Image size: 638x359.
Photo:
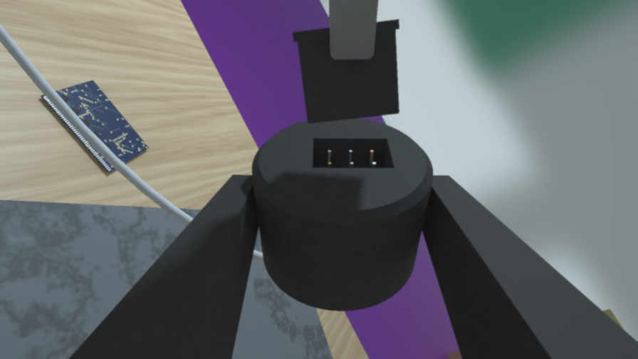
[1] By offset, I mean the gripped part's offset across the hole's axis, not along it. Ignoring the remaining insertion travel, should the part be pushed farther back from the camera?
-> Yes.

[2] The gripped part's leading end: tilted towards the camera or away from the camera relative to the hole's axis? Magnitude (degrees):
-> Towards, 16.2°

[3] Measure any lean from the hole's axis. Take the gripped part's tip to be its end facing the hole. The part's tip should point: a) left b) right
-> a

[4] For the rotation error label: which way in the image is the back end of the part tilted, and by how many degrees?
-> Left, 8.0°

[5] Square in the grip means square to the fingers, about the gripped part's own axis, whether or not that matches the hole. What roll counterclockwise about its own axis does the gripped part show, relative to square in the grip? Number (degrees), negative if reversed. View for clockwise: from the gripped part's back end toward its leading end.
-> 1.0

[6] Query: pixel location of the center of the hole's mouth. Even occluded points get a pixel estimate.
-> (351, 152)

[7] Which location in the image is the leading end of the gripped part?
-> (351, 113)

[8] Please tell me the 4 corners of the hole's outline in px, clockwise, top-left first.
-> (313, 138), (386, 138), (394, 168), (312, 167)

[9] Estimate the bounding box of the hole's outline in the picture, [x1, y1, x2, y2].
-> [312, 138, 394, 168]

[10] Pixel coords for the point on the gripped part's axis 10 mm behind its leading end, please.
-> (347, 71)

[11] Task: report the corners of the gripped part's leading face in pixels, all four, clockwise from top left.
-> (310, 112), (390, 103), (399, 113), (307, 123)

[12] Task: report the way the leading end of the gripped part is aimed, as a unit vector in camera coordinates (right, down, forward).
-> [0.11, 0.93, 0.34]

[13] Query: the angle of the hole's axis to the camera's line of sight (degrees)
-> 57.2°

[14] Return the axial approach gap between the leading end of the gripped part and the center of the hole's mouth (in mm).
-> 14 mm

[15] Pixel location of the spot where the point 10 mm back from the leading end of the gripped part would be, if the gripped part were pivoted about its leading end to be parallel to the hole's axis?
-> (353, 73)

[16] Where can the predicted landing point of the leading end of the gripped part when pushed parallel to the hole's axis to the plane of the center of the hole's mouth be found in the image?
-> (349, 158)
